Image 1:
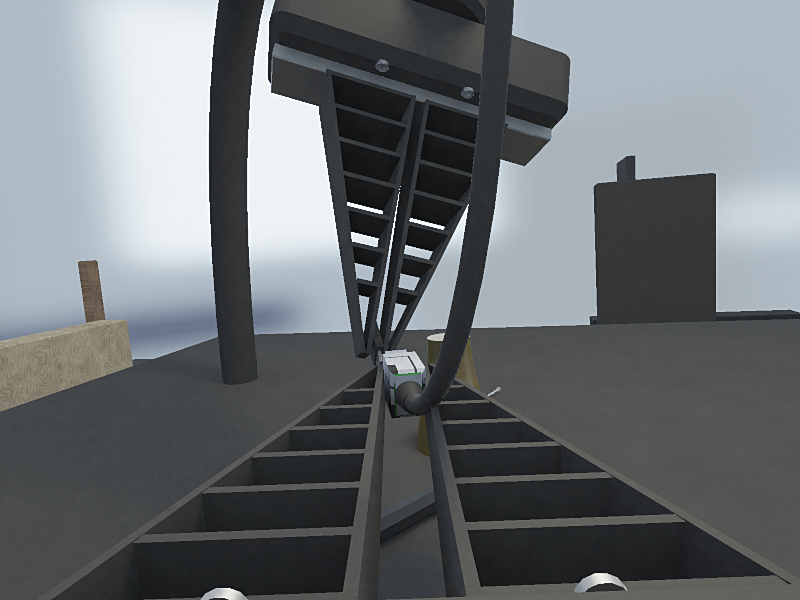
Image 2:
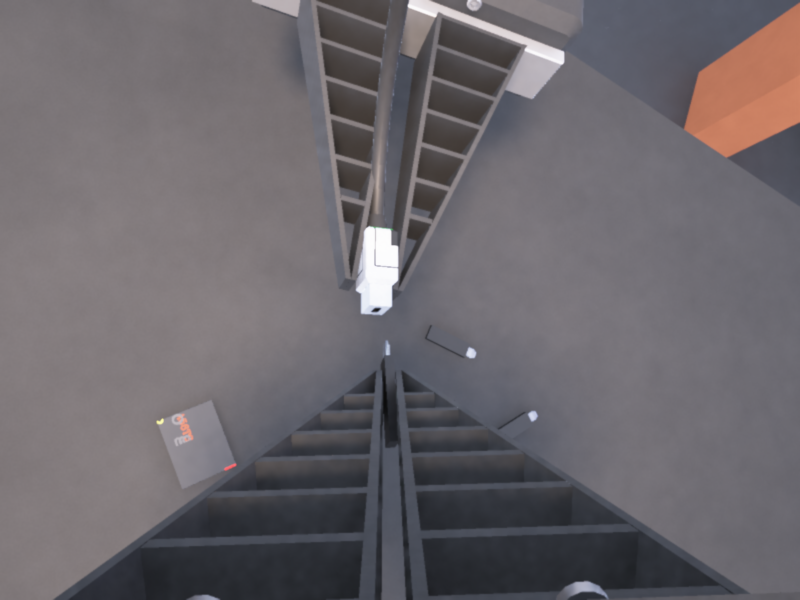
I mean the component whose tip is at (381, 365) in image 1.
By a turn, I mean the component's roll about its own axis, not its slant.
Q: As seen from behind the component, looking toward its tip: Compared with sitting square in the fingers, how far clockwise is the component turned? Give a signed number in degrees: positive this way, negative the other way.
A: 10
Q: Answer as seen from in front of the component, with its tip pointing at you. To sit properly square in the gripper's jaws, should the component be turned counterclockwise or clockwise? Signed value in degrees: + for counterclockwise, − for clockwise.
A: -10
